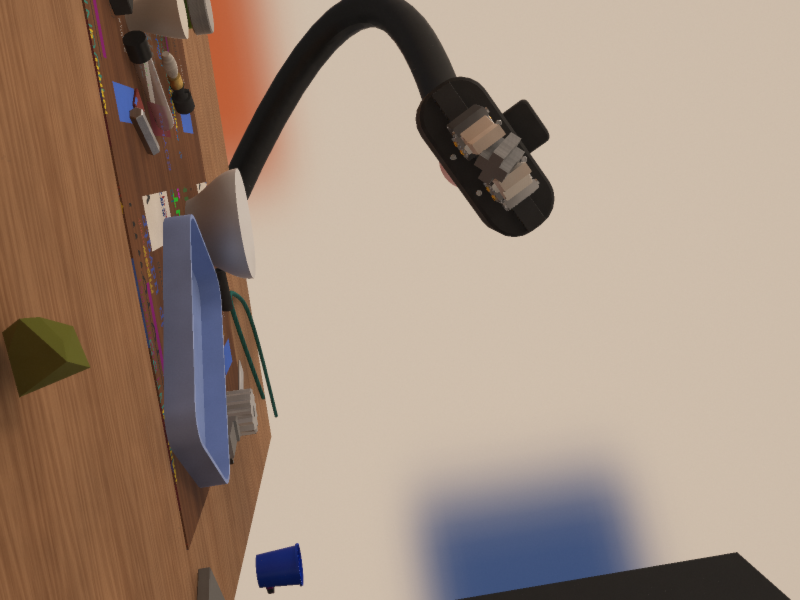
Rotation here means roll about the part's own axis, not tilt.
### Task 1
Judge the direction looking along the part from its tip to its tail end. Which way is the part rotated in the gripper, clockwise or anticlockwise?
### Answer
Anticlockwise
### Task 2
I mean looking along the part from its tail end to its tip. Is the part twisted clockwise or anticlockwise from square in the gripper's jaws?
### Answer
Clockwise
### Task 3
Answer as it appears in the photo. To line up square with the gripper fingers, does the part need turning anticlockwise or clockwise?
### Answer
Clockwise
